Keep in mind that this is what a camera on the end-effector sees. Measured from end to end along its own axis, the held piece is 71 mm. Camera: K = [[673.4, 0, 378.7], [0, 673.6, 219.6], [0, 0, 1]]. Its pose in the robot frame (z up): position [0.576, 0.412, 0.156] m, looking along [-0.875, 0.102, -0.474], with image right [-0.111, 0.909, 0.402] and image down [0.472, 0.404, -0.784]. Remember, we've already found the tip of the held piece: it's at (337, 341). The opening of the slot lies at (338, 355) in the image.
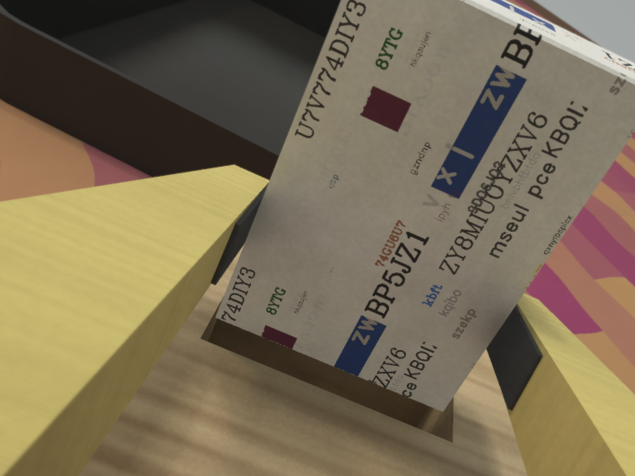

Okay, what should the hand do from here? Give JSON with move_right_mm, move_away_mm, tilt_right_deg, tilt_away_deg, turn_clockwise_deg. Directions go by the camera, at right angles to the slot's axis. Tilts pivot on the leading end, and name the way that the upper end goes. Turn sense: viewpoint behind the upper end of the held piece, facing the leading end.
{"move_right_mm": 1.6, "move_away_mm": 1.8, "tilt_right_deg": 0, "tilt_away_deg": 0, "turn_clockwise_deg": 0}
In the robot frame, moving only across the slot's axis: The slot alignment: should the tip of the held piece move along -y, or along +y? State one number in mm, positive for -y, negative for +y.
-2
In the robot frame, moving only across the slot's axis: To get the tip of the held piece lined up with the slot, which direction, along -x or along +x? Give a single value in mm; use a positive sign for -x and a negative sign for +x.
2
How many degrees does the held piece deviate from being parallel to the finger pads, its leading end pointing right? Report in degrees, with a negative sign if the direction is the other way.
0
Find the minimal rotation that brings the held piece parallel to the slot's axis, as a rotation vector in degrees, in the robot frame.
[0, 0, 0]
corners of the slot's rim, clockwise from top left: (234, 276), (454, 370), (452, 442), (200, 338)
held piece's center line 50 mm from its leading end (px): (449, 129)
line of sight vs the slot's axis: 50°
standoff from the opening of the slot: 5 mm
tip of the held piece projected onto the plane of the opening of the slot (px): (328, 357)
